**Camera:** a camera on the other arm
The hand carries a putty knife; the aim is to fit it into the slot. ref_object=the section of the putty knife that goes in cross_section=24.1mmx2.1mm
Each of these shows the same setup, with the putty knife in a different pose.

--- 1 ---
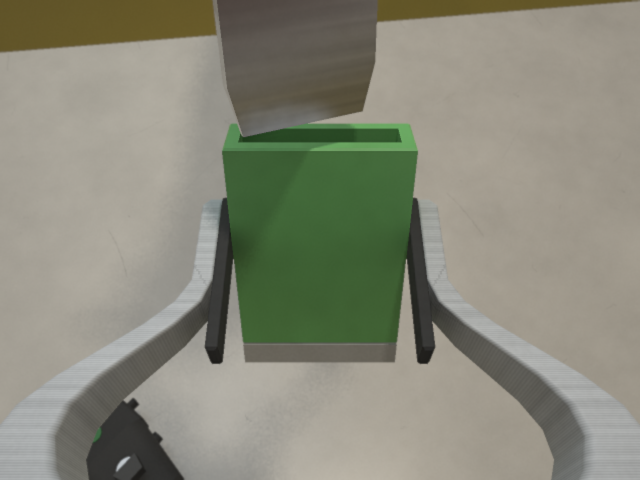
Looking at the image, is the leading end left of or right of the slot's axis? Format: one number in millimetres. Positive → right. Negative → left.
-3
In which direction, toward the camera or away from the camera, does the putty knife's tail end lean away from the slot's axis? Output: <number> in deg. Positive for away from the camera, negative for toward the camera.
0
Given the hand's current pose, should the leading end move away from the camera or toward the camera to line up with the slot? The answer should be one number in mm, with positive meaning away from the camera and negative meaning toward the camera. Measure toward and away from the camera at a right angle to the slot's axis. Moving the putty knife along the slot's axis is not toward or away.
6

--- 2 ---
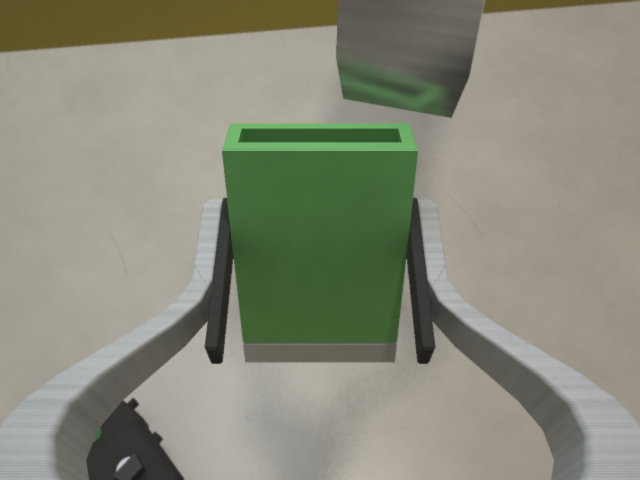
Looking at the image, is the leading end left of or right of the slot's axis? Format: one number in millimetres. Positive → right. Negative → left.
13
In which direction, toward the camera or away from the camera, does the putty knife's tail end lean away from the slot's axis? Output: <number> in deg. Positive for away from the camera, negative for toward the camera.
0
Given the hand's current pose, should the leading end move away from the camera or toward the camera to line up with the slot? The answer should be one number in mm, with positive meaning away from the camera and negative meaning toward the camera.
-11

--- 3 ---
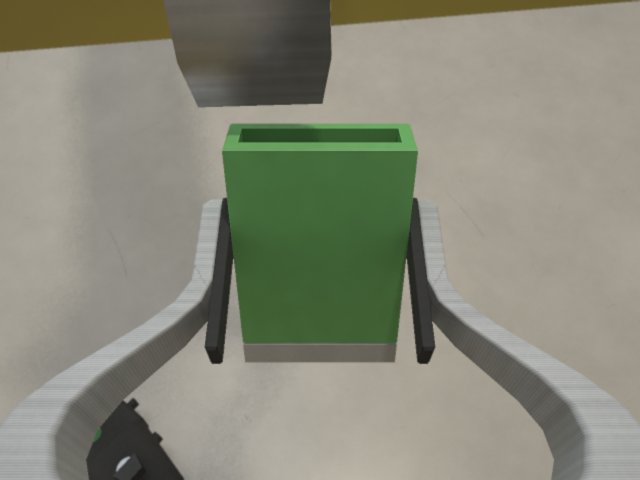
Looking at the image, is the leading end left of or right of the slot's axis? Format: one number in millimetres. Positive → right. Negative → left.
-10
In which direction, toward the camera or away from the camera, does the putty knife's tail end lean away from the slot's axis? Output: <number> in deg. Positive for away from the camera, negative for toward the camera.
-5
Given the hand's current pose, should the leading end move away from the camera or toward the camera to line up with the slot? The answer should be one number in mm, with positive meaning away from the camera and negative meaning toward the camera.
0

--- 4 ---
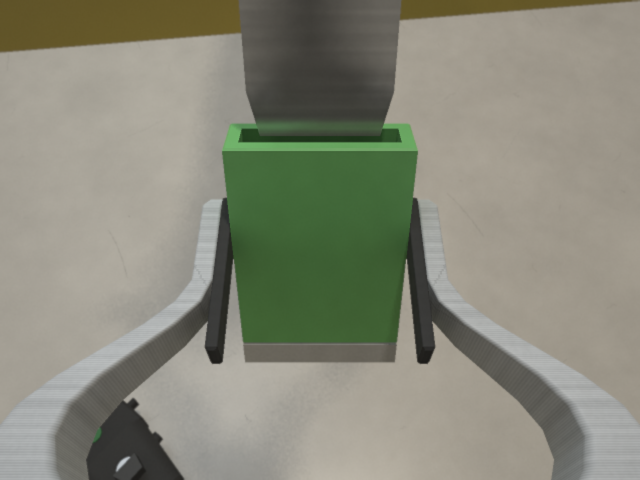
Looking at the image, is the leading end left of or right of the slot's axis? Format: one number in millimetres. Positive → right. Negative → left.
0
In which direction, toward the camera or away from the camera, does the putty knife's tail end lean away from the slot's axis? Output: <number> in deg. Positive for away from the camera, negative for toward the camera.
0
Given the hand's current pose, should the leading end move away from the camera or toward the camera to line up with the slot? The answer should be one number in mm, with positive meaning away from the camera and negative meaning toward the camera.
0

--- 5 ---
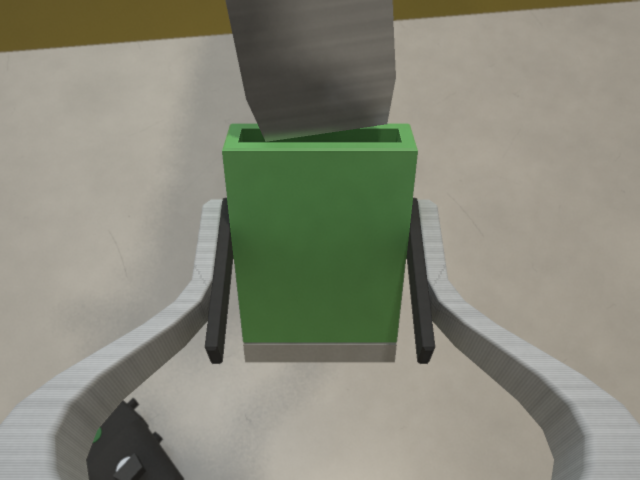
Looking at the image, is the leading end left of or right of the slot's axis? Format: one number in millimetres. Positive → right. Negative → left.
1
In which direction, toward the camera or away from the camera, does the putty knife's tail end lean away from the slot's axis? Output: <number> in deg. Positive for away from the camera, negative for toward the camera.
0
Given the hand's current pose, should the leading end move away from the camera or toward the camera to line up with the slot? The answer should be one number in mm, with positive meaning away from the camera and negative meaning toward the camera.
2

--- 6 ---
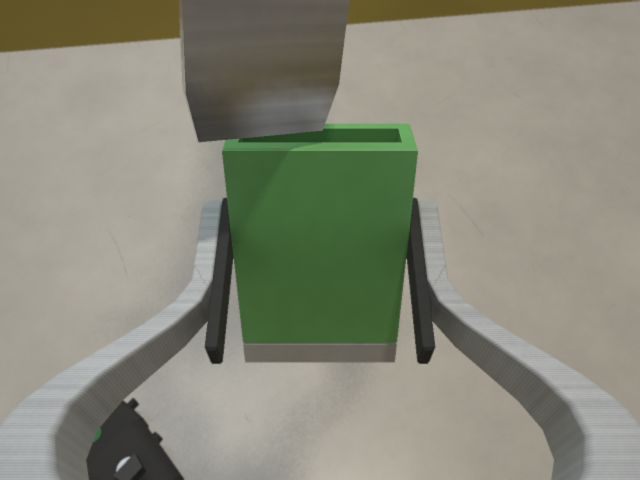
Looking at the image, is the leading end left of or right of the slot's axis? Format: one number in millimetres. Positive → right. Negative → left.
-10
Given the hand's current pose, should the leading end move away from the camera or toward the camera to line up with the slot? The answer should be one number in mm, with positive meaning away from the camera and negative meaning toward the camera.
7

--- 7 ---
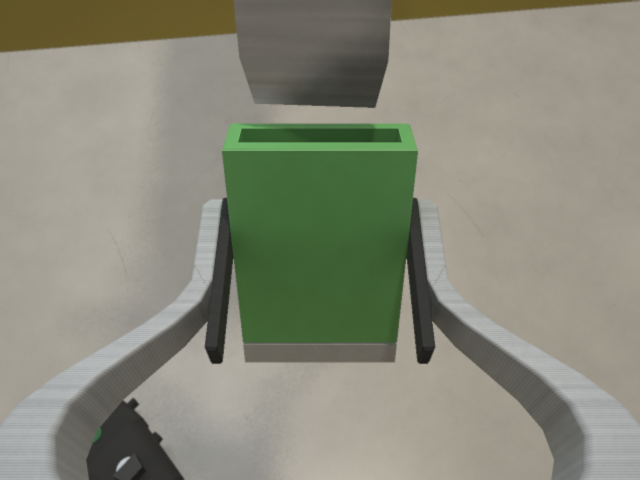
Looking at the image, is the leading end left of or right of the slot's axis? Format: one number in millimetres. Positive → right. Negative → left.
-1
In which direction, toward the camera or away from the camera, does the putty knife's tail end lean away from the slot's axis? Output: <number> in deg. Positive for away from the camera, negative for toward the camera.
0
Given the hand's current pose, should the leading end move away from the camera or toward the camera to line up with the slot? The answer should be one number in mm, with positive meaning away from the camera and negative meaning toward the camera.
-2

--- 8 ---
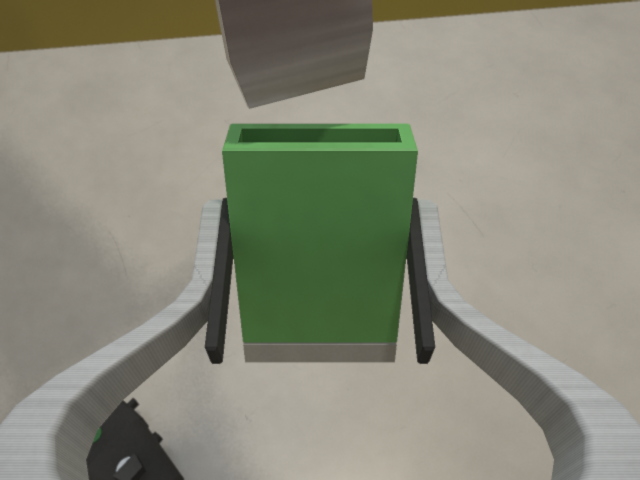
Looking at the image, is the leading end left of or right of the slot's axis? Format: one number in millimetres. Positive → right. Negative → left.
-2
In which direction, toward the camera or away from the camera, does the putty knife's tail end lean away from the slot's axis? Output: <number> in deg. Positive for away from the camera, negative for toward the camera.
0
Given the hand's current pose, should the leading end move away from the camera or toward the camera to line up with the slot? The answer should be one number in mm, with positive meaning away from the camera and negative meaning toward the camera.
0
